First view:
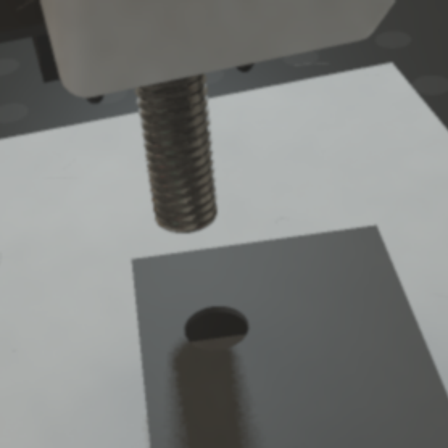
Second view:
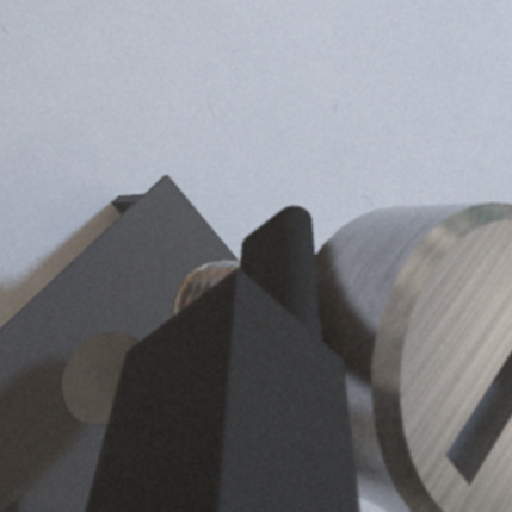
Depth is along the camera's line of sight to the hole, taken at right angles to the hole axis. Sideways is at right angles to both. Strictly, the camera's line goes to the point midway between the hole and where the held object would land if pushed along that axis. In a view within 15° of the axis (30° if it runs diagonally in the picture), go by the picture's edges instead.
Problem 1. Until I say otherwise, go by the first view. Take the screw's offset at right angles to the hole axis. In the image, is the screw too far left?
Yes
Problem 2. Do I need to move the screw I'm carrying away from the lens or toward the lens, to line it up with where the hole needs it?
I need to move it toward the lens.
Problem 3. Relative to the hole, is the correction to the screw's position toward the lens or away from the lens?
Toward the lens
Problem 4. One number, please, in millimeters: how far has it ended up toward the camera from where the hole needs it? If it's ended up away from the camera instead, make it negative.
-20.2 mm
